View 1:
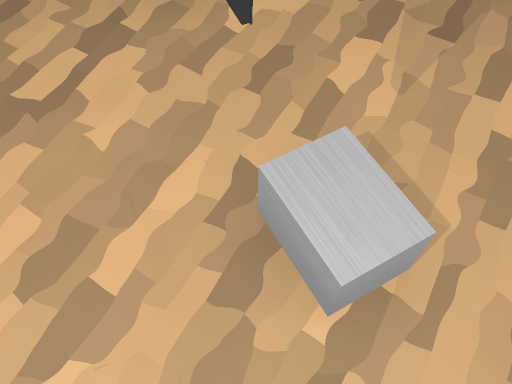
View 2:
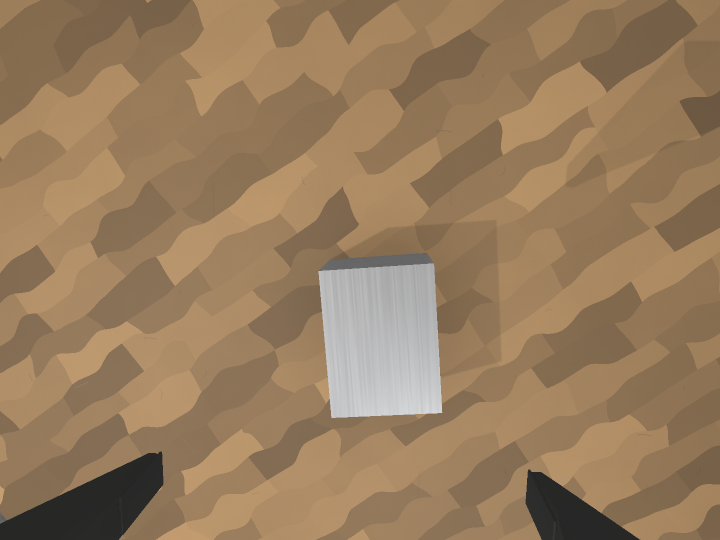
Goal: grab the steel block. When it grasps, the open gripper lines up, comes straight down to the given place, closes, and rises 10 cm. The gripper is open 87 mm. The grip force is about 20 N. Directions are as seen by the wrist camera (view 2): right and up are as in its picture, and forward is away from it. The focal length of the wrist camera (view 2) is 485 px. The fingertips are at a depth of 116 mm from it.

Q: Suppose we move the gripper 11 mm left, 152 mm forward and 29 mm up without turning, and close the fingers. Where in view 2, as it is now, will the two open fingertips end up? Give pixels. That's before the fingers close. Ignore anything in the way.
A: (254, 304) and (411, 309)

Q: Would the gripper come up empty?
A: Yes
